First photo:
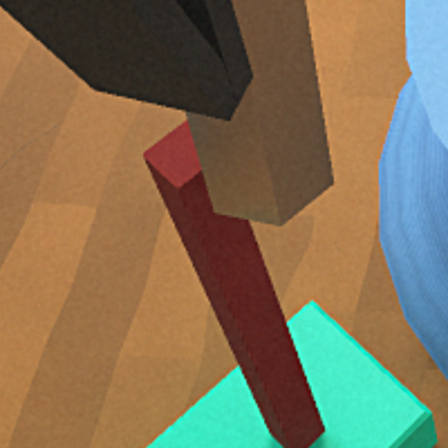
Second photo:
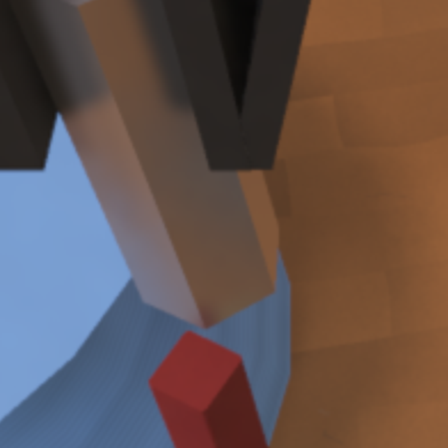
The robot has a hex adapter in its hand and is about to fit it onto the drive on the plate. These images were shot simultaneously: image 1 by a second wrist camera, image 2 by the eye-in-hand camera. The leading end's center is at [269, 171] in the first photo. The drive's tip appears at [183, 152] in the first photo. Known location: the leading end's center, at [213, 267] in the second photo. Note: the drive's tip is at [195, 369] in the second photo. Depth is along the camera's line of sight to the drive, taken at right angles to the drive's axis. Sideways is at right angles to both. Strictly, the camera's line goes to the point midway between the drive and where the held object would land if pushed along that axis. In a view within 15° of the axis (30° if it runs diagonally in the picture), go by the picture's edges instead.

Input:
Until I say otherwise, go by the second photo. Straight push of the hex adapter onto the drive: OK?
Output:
No. Swing the hex adapter's tail end 2.0° right and 2.5° closer to the camera, pivoting on its leading end. Move the hex adapter 4 mm left and 9 mm closer to the camera. Then push it straight on.
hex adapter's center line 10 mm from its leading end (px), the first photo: [256, 115]
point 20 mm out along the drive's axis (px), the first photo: [137, 40]
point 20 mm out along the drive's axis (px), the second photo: [153, 249]
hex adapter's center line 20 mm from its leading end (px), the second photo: [164, 134]
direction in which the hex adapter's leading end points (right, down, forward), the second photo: [0.03, 0.65, 0.76]
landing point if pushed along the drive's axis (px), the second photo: [215, 273]
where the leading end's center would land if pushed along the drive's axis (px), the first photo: [271, 177]
